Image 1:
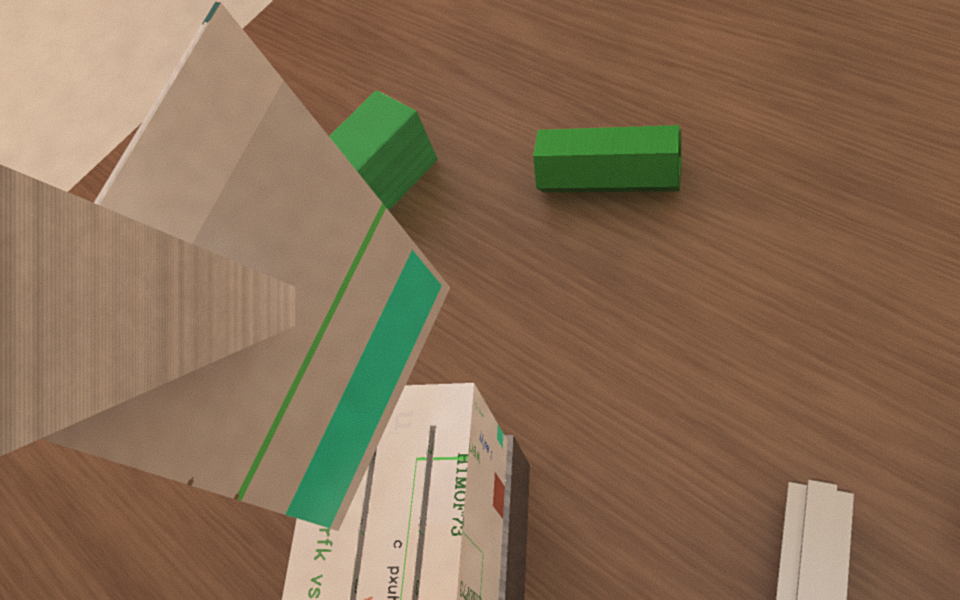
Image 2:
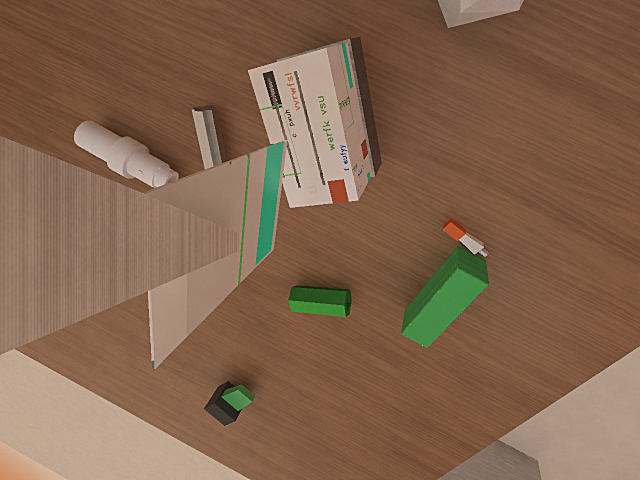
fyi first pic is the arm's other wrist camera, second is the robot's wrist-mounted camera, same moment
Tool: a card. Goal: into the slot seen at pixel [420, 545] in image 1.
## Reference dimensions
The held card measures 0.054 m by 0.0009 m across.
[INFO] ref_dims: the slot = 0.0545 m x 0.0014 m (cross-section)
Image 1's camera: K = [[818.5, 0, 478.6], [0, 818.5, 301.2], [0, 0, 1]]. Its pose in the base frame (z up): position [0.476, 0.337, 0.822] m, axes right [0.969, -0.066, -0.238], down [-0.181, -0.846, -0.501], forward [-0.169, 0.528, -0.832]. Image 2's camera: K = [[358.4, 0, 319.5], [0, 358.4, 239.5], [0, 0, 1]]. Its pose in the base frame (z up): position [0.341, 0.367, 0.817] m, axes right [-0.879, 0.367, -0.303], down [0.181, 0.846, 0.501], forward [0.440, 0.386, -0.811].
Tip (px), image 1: (395, 403)
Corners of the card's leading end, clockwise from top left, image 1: (444, 292), (447, 293), (341, 524), (338, 522)
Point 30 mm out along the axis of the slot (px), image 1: (371, 503)
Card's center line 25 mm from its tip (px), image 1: (341, 365)
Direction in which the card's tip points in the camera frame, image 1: [0.29, 0.38, 0.88]
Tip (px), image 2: (279, 198)
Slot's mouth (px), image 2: (285, 136)
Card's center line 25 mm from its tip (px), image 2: (255, 215)
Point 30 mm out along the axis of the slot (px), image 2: (258, 155)
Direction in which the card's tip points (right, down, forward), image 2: [0.29, -0.38, 0.88]
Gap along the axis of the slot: 24 mm
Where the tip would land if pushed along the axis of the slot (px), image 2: (297, 179)
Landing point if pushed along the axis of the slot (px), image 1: (429, 446)
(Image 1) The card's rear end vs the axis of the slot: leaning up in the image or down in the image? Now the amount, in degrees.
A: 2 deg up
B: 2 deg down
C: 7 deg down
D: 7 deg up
C
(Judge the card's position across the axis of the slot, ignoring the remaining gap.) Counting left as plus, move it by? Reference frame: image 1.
1 mm
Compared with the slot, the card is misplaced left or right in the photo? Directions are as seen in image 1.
Right
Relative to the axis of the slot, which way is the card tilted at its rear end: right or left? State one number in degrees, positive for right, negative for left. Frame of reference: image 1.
-3
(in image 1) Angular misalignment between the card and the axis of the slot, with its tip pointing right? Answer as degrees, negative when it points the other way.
3
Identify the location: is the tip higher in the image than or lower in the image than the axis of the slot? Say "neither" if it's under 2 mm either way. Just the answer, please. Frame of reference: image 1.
Higher
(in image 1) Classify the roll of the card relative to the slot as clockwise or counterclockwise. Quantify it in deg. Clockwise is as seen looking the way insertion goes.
22 deg clockwise
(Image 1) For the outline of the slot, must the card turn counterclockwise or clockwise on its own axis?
Counterclockwise
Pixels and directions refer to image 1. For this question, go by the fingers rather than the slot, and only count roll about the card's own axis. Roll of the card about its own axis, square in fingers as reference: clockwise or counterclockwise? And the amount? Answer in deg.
17 deg clockwise
